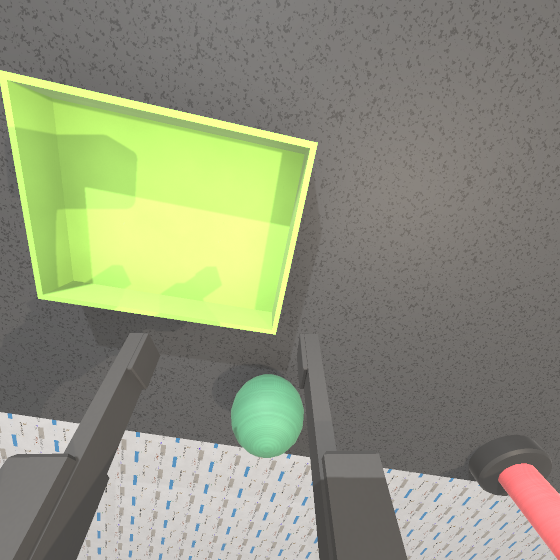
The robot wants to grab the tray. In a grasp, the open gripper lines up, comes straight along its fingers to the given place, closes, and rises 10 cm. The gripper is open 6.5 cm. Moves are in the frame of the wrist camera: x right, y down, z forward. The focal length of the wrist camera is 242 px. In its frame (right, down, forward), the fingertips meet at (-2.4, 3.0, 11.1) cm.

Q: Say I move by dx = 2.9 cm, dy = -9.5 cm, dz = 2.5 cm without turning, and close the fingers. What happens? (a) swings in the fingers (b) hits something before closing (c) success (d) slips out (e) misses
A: e
